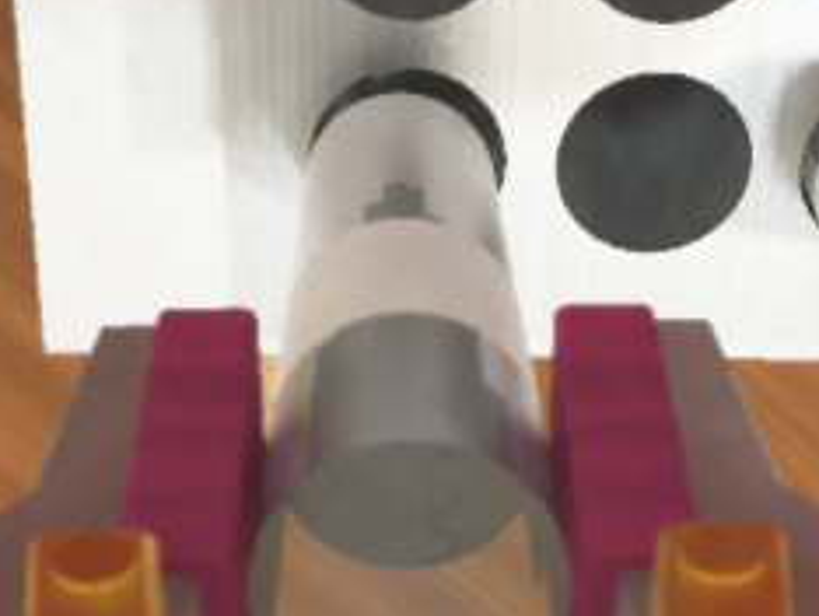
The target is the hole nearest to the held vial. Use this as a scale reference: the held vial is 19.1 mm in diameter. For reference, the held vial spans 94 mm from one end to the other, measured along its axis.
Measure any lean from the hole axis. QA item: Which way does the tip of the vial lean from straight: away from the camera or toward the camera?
The tip leans 10° away from the camera.
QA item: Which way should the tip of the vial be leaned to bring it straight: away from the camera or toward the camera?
The tip should be leaned 10° toward the camera.
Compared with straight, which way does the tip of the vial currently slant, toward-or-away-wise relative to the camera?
Away from the camera
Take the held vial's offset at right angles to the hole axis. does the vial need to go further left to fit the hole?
no
